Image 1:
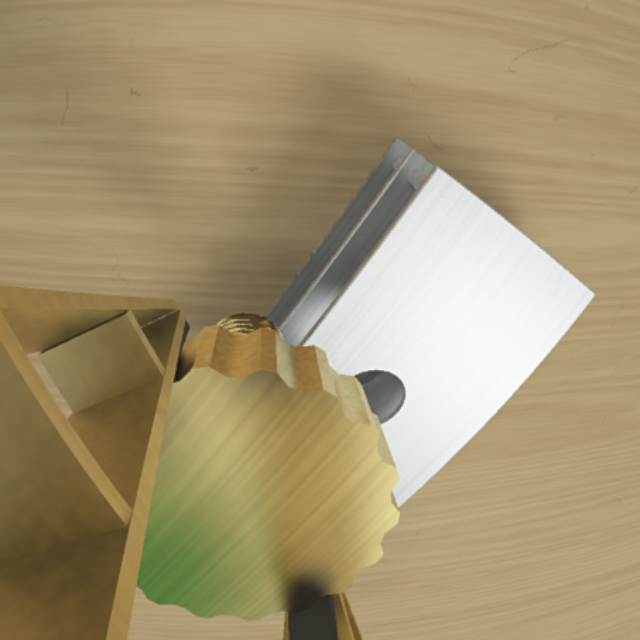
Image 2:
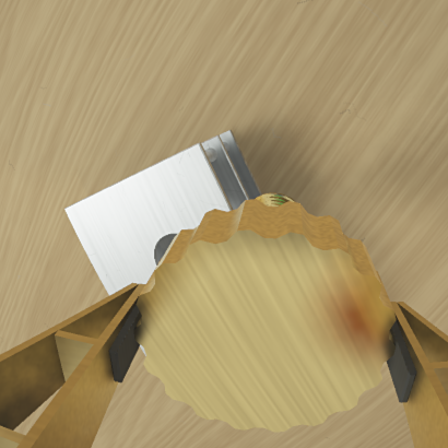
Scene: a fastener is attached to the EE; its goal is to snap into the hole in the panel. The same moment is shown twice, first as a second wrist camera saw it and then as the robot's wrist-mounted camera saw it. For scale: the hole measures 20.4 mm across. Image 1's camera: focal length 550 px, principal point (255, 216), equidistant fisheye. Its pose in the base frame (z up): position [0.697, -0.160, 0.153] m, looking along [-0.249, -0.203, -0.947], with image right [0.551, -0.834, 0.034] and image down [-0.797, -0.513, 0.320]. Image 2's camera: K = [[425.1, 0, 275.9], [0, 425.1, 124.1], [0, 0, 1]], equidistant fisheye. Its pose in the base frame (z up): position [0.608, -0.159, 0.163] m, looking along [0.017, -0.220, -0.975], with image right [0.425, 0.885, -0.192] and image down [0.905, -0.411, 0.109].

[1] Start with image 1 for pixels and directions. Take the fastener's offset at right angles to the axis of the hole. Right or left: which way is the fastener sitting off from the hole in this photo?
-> left
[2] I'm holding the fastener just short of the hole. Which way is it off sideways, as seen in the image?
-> Left.
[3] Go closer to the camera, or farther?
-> Farther.
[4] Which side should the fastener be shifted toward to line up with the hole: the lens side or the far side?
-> the far side
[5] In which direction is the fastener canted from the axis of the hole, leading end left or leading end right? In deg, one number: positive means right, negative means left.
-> 0.8
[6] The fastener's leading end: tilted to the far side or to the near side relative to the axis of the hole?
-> far side
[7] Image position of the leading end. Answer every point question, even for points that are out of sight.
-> (245, 348)
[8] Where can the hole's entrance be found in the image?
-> (369, 400)
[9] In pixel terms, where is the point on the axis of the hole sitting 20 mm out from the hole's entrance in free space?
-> (386, 448)
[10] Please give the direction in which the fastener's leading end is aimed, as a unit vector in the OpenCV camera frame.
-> [0.02, -0.15, 0.99]
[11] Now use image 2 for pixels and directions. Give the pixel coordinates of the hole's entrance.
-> (179, 259)
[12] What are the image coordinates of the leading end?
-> (273, 221)
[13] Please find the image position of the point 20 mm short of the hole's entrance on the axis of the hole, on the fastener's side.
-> (154, 284)
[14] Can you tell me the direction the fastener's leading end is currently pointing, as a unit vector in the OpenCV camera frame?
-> [0.02, -0.15, 0.99]
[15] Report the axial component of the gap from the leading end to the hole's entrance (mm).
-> 2.6
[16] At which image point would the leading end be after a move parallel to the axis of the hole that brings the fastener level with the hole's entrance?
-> (274, 218)
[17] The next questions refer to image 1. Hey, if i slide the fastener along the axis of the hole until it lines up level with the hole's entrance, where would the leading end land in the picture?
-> (245, 343)
